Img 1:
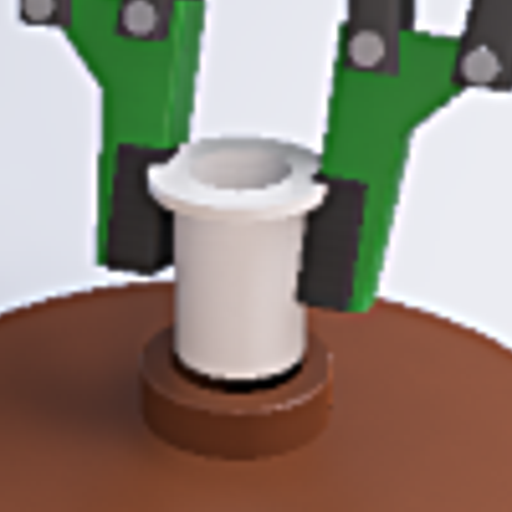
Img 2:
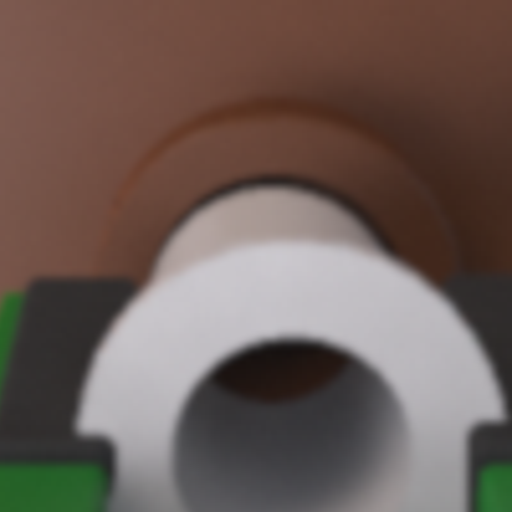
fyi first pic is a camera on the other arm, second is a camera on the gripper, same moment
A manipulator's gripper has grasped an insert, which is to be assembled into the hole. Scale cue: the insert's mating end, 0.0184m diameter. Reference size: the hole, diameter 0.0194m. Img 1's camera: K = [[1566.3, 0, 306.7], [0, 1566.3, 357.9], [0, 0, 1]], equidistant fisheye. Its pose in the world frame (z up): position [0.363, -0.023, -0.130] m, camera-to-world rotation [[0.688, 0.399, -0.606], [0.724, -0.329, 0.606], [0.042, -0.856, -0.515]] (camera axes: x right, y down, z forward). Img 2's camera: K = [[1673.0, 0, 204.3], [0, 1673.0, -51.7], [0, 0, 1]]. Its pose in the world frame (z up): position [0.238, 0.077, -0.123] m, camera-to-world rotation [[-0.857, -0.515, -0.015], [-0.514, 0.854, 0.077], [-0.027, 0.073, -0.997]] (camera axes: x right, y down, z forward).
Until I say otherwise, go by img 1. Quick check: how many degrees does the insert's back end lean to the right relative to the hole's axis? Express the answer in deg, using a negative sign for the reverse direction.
-1
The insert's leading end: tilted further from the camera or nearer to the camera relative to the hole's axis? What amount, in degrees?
1 degree nearer
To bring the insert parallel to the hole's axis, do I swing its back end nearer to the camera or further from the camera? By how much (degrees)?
1 degree nearer
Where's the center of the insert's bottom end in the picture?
(240, 345)
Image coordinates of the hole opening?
(237, 358)
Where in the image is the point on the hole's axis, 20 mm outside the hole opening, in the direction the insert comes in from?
(240, 234)
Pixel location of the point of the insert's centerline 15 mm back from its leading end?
(240, 252)
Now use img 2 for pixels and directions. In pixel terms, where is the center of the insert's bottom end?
(272, 311)
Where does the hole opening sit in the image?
(277, 300)
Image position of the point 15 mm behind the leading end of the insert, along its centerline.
(281, 380)
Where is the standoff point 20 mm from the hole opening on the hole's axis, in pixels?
(282, 389)
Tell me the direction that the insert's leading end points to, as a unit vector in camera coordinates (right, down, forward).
[0.00, -0.08, 1.00]
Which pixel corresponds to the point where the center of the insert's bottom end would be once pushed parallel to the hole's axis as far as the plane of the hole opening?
(271, 303)
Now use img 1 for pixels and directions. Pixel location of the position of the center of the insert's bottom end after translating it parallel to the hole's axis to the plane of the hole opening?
(240, 357)
